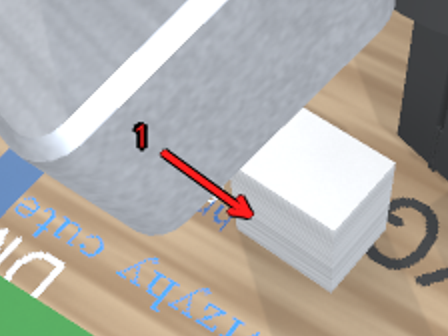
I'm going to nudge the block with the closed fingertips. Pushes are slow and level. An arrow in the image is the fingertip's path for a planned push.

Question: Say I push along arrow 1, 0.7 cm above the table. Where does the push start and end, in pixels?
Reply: From (164, 153) to (248, 214)

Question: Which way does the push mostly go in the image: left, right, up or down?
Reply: right

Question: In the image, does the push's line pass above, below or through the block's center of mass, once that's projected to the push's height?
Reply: Below it

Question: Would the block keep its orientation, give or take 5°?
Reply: No
